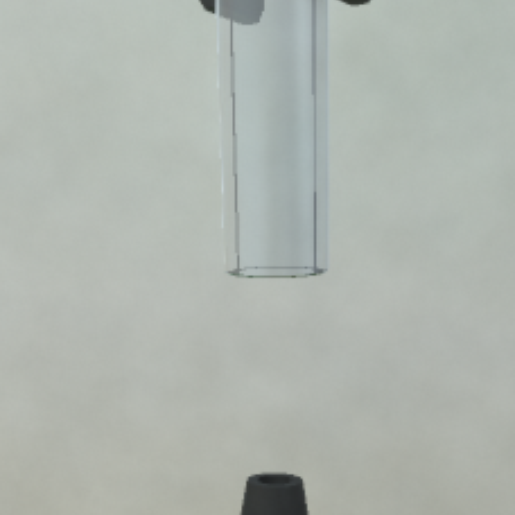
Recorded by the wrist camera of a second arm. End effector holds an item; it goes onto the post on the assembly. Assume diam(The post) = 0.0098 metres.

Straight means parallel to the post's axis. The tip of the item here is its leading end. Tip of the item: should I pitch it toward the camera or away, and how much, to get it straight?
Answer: Toward, 2°
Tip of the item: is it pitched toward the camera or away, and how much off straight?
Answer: Away, 2°
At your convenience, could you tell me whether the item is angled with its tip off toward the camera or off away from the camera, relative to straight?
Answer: Away
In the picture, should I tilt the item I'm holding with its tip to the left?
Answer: Yes
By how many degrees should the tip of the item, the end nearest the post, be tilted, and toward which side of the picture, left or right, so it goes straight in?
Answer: 2° to the left
